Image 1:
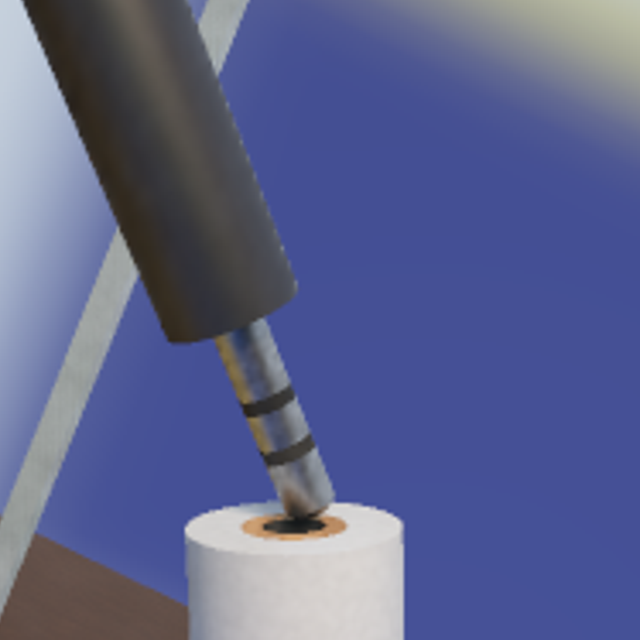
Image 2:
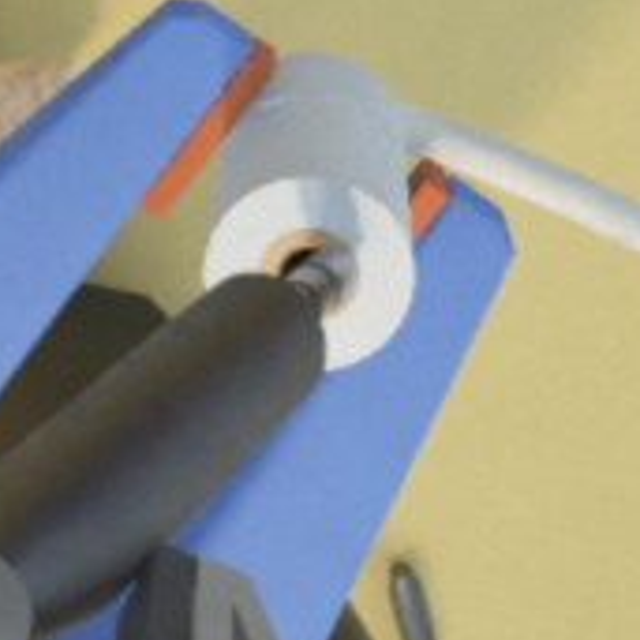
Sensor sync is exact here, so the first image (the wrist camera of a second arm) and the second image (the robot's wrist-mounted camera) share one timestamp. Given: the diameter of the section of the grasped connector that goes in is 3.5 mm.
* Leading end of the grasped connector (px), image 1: [313, 510]
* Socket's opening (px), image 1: [294, 526]
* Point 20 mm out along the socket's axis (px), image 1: [285, 207]
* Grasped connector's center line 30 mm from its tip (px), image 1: [127, 55]
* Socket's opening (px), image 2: [308, 275]
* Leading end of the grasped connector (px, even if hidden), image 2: [338, 267]
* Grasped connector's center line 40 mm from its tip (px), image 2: [63, 524]
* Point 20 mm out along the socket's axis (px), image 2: [304, 423]
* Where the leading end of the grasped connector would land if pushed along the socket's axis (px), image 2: [338, 264]
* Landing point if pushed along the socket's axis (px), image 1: [313, 519]
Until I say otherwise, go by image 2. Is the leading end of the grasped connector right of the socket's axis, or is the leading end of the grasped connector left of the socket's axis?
Right
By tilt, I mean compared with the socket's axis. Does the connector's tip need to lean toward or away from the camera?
It needs to lean toward the camera.
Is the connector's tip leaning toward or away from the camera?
It's leaning away from the camera.
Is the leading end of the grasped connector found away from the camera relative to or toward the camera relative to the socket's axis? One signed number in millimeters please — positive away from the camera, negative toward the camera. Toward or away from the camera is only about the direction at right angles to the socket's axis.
-1
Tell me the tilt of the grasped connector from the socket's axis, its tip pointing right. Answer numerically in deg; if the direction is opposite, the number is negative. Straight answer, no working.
20
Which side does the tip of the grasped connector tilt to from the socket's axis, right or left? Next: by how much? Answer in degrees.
Right, 20°
